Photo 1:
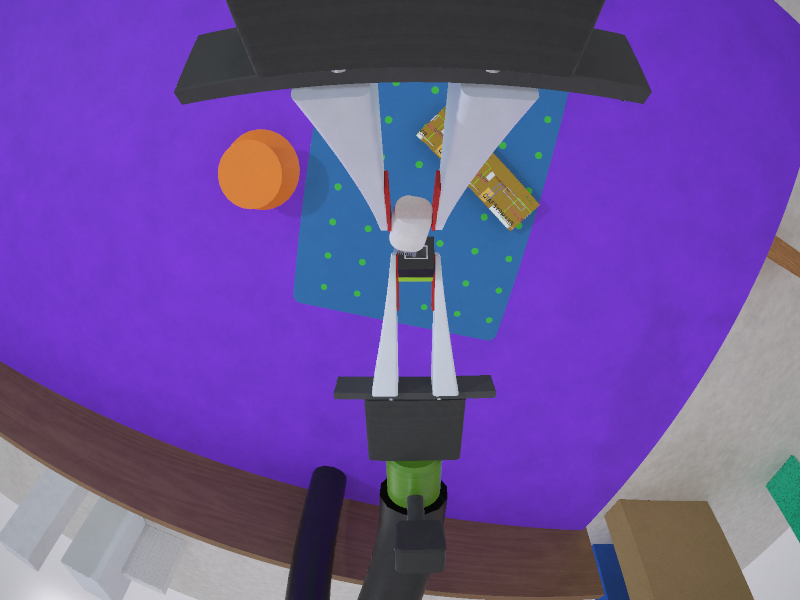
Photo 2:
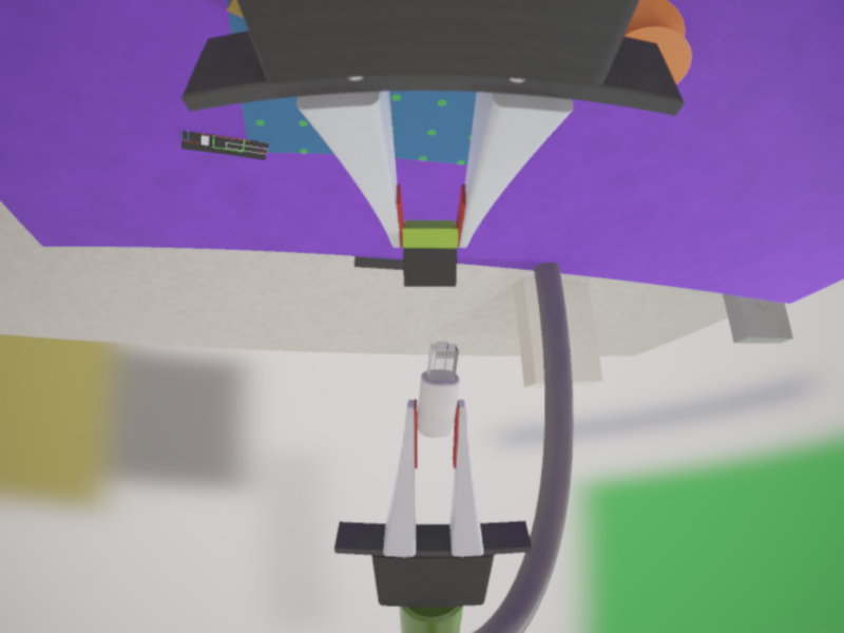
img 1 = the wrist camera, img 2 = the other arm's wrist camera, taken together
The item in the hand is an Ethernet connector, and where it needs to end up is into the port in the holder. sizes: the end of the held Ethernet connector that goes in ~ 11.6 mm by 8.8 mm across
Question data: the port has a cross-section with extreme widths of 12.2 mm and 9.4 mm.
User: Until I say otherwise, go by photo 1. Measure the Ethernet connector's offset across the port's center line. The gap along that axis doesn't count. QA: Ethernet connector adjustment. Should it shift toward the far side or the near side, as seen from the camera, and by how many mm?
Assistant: Far side, 10 mm
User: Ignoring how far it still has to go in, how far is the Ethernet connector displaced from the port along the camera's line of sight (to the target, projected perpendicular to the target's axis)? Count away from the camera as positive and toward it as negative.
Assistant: -10 mm
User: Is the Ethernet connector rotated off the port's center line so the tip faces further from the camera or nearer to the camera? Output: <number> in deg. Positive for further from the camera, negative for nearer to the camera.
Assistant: 0
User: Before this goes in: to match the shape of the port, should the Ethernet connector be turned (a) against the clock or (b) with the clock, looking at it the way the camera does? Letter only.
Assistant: a
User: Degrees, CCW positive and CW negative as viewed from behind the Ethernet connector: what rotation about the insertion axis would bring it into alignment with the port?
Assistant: 8°
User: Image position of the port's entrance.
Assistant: x=416, y=252
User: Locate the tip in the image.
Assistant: x=405, y=249
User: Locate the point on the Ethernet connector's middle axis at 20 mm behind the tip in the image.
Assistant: x=408, y=233
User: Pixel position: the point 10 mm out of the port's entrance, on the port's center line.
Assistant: x=416, y=245
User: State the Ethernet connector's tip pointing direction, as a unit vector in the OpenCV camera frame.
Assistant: [-0.07, 0.26, 0.96]
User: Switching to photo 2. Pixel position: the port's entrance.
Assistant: x=429, y=279
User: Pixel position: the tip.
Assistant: x=444, y=346
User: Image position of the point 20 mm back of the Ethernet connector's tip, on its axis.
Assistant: x=439, y=386
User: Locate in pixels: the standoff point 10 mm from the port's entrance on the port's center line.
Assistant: x=429, y=301
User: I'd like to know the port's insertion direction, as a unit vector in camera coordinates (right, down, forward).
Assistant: [0.00, -0.92, -0.38]
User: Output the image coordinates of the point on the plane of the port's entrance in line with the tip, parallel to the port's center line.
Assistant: x=445, y=286
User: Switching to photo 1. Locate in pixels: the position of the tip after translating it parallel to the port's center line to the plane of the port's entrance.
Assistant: x=405, y=267
